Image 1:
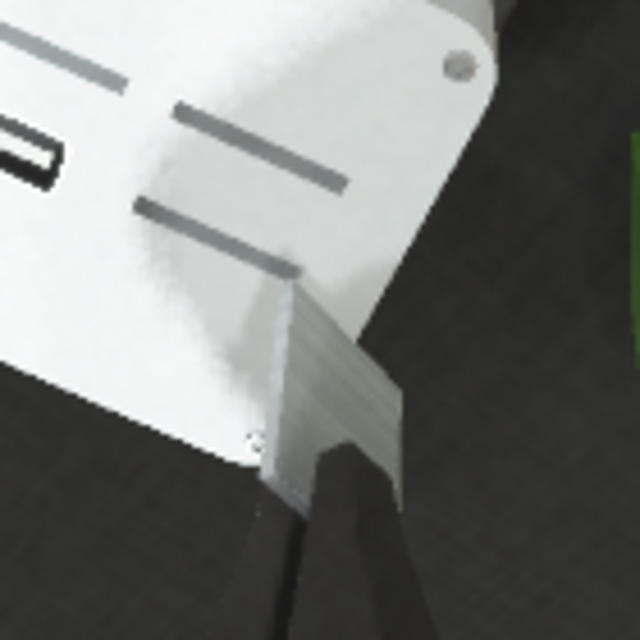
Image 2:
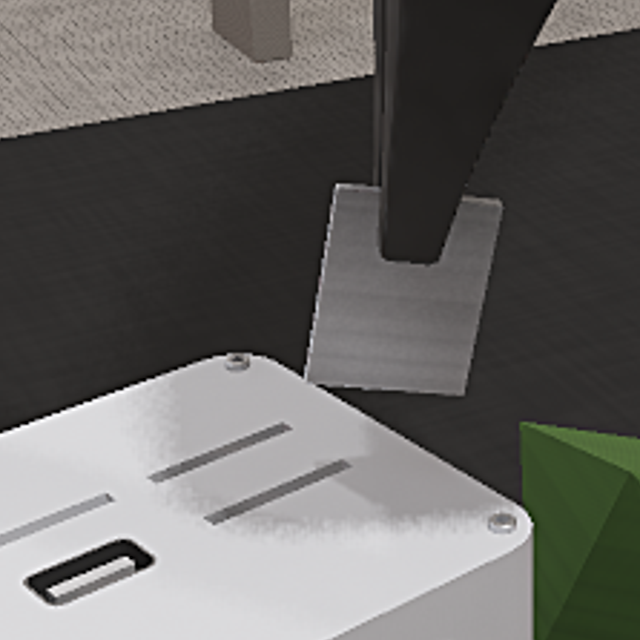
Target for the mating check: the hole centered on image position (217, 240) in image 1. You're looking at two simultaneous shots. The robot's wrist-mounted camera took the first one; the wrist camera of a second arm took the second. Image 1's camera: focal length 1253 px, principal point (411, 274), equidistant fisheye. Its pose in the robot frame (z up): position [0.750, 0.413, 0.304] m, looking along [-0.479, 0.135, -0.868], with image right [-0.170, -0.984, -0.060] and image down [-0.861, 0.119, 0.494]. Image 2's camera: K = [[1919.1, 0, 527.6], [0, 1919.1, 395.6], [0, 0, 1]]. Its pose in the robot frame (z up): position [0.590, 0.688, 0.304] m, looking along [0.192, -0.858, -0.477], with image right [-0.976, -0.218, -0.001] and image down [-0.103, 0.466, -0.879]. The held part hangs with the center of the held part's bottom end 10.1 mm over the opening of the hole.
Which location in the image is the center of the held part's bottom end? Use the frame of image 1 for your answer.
(343, 338)
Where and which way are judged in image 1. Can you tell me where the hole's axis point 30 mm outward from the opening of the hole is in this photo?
(167, 362)
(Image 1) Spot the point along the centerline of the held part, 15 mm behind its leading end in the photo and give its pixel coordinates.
(338, 423)
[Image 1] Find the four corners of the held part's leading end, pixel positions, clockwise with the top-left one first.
(281, 284), (294, 277), (401, 389), (388, 395)
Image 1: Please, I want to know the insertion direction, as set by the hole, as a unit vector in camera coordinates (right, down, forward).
[0.06, -0.49, 0.87]
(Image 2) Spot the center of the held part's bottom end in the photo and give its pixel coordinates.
(384, 386)
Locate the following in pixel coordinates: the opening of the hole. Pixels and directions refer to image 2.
(279, 491)
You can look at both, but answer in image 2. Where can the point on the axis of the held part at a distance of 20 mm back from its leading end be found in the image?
(406, 268)
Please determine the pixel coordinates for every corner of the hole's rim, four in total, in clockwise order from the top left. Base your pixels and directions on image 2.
(202, 517), (341, 459), (353, 466), (213, 525)
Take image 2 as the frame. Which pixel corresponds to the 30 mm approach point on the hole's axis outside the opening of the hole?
(266, 306)
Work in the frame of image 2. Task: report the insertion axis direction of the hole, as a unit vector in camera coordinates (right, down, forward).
[0.00, 0.88, 0.48]
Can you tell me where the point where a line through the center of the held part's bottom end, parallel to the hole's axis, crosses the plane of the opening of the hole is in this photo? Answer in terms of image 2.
(386, 445)
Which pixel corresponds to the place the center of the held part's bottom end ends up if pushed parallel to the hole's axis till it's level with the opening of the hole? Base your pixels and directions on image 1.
(351, 299)
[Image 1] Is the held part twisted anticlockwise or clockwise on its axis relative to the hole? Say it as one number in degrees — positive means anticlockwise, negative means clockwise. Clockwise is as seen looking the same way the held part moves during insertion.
-30.9
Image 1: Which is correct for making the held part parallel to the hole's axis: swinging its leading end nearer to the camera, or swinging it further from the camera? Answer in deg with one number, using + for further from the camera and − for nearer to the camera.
+9.4
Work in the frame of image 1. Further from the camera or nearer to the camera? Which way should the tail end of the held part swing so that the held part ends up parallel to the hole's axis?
Nearer
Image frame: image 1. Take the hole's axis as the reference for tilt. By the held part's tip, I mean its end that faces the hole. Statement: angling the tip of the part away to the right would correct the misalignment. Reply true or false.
true
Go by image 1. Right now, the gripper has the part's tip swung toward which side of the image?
Left
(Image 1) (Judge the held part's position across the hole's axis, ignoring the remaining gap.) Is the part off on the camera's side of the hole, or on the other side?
the other side
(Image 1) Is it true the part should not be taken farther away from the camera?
Yes
